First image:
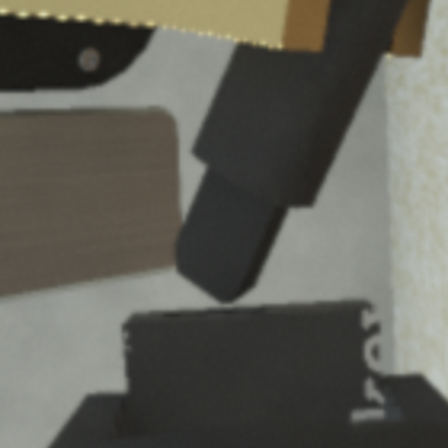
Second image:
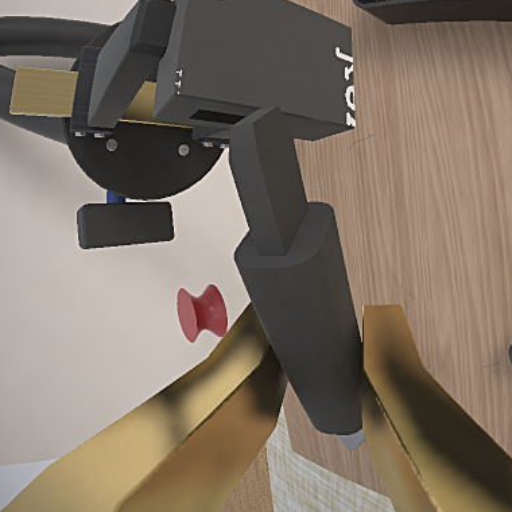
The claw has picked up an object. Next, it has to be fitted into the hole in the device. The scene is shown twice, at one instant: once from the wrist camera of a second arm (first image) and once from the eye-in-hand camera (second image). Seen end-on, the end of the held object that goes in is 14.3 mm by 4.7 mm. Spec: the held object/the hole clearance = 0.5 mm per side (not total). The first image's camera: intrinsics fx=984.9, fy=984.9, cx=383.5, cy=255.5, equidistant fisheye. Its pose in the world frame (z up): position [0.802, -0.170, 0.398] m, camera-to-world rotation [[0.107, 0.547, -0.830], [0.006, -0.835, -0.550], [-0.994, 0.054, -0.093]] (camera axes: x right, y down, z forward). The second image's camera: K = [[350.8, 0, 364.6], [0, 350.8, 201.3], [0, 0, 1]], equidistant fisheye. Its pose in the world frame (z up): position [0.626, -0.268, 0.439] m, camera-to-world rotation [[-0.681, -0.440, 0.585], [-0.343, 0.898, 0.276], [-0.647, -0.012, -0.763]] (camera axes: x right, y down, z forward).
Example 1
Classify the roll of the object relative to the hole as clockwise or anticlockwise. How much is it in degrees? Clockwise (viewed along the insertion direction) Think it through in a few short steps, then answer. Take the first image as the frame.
Across its tip, its midline runs from (182, 272) to (228, 304)
Matched to the hole, that would run from (175, 276) to (234, 299)
So it's rolled about 34° clockwise
Answer: clockwise, 34 degrees

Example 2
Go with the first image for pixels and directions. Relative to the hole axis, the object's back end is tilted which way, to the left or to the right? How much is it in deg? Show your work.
Tip at (205, 287)
30 mm back along its center line: (277, 119)
If it were straight, that would be at (195, 102)
The difference has a component of 79.3 px to the right
At about 6.34 px/mm, that's 79.3 / 6.34 = 12.5 mm
Its back end leans asin(12.5 / 30) = 25° that way, so its tip points to the left
Answer: right, 25 degrees

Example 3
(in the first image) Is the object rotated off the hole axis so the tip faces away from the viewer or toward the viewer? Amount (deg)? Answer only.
away, 19 degrees

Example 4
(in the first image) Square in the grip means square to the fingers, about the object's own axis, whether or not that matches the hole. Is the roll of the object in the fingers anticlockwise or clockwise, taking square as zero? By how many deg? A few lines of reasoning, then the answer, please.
Across its tip, its midline runs from (182, 272) to (228, 304)
Square in the fingers, that would run from (184, 272) to (225, 304)
So it's rolled about 6° anticlockwise
Answer: anticlockwise, 6 degrees

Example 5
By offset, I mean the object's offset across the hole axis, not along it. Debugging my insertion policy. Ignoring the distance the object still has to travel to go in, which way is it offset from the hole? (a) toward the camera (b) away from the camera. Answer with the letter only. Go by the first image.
b

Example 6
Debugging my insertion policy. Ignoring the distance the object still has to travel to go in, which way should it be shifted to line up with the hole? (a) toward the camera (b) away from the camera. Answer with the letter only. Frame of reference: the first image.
a
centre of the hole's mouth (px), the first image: (215, 312)
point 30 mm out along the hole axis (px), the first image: (204, 111)
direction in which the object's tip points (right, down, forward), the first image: [-0.42, 0.87, 0.26]
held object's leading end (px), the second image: (256, 115)
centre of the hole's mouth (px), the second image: (233, 119)
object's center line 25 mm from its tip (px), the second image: (292, 255)
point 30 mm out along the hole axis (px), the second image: (237, 290)
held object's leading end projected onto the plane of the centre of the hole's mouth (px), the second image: (256, 97)
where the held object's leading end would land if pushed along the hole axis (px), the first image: (206, 304)

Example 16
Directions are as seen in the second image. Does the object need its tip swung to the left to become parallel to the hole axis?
no
